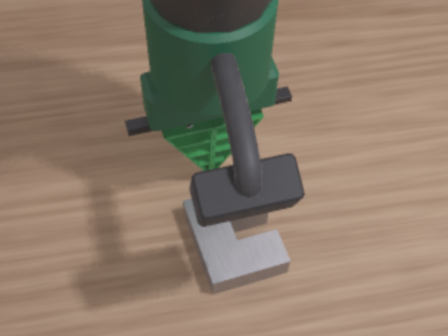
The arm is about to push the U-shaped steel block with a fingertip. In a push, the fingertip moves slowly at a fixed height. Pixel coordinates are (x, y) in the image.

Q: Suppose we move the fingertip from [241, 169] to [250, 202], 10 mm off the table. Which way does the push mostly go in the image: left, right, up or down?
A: down

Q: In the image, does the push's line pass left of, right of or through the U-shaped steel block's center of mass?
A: Right of it

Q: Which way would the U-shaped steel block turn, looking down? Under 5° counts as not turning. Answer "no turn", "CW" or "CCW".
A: CW
